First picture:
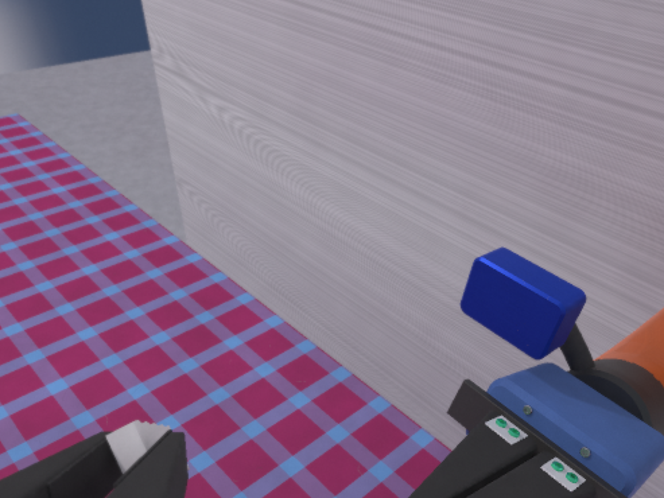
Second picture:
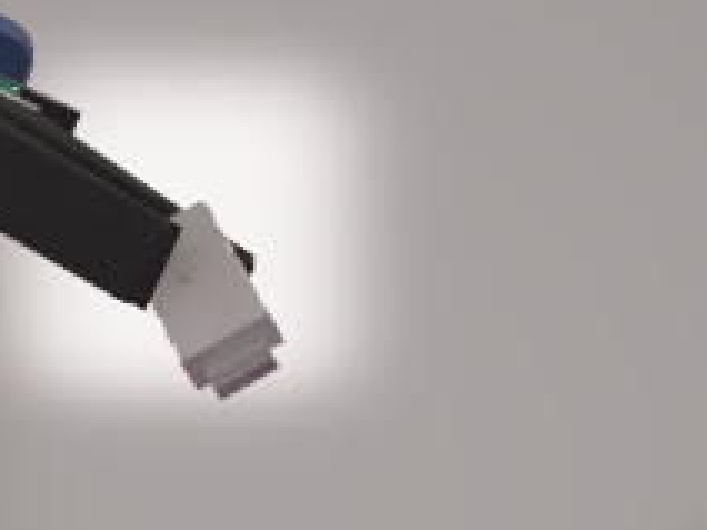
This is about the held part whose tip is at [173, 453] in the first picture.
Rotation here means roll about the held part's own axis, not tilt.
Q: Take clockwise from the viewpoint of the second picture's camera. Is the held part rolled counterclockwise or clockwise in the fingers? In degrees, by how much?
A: 28 degrees clockwise
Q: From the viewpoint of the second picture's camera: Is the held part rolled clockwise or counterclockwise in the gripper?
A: Clockwise
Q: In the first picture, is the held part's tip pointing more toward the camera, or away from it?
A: Away
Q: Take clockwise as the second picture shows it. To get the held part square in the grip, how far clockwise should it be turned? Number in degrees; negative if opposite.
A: -28
